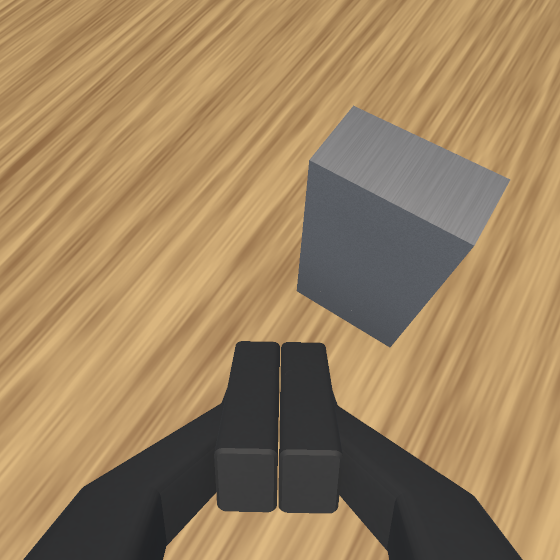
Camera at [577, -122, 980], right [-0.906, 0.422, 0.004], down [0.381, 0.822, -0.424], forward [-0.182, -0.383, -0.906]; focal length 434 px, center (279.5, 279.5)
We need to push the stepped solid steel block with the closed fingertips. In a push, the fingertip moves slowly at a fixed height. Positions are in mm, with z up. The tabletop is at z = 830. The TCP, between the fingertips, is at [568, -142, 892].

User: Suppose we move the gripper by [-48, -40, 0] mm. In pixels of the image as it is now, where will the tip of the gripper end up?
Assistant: [381, 153]

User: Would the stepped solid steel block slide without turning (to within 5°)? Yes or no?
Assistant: No

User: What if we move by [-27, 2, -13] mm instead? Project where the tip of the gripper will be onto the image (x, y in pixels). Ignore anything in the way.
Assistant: [384, 339]

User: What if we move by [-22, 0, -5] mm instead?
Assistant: [368, 331]

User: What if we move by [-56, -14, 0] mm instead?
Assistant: [465, 217]

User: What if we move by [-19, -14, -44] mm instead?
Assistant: [314, 336]

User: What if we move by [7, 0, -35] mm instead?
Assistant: [257, 407]

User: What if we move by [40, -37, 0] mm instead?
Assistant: [44, 293]

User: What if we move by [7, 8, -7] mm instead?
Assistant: [264, 421]

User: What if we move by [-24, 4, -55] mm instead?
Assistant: [350, 388]
